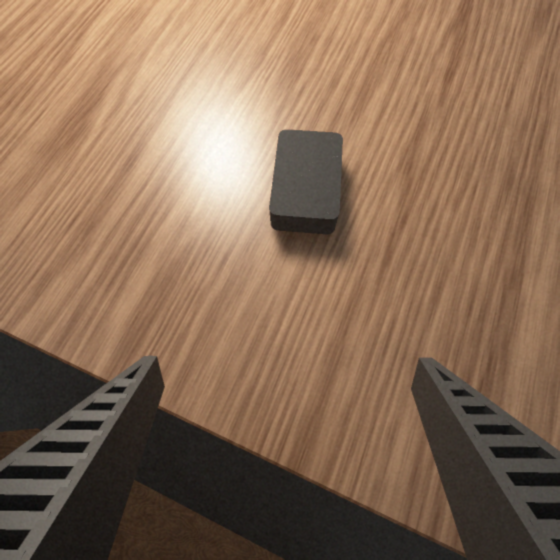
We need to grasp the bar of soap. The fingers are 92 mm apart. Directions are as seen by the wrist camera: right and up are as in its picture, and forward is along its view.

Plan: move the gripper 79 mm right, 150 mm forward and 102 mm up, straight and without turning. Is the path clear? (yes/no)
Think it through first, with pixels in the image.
Path of the gripper's tip: [286, 372] to [381, 194]
Height above the table: 108 mm to 1 mm
After 155 mm, a finger hits the bar of soap at [305, 217].
Answer: no
